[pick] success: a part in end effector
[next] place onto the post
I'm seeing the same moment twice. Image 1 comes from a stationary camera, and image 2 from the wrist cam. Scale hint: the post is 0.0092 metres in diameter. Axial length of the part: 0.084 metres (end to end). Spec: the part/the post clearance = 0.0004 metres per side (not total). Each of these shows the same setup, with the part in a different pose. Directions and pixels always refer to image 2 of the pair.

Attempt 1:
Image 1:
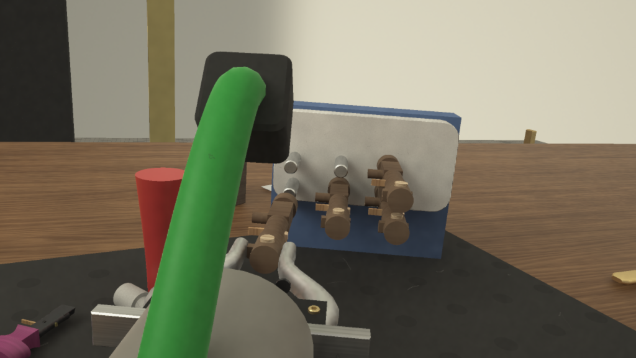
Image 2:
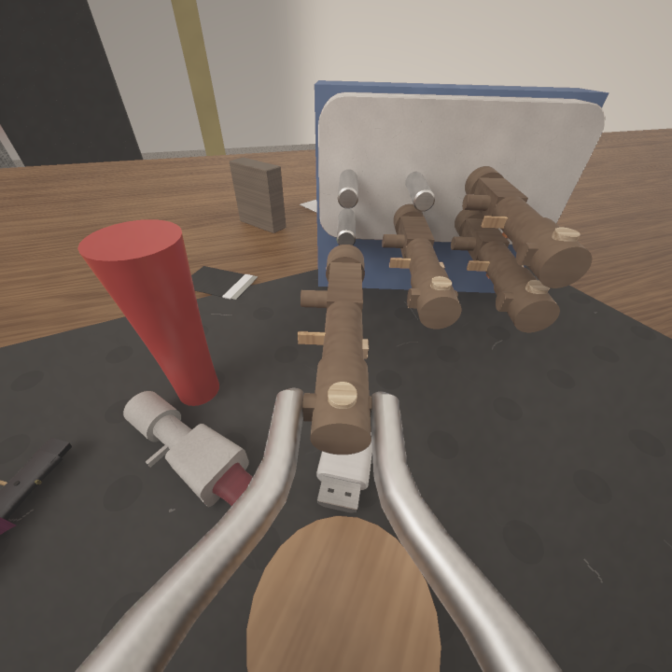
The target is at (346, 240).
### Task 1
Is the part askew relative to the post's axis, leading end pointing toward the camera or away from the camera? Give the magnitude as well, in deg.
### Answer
0°
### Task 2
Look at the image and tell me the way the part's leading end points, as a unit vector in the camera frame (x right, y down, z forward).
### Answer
[0.04, -0.67, 0.74]
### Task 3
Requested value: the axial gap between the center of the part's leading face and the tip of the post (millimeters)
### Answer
20.4 mm

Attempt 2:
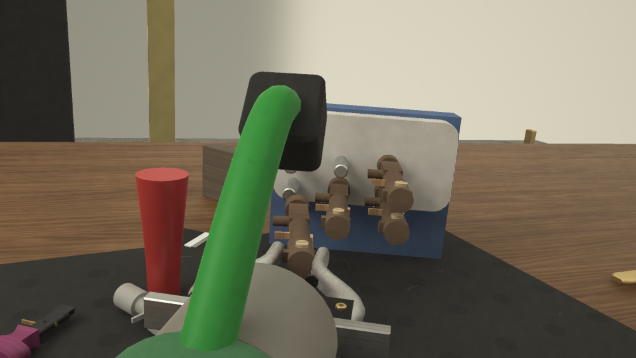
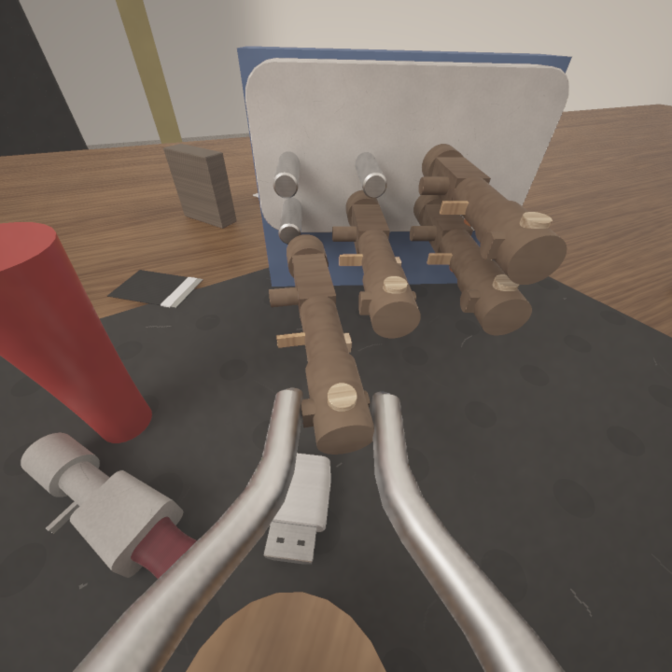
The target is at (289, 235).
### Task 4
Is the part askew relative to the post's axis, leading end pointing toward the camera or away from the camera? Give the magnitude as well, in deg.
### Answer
toward, 1°
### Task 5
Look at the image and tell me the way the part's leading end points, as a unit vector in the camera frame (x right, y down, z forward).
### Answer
[-0.18, -0.71, 0.68]
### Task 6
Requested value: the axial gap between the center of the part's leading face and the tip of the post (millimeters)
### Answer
3.6 mm
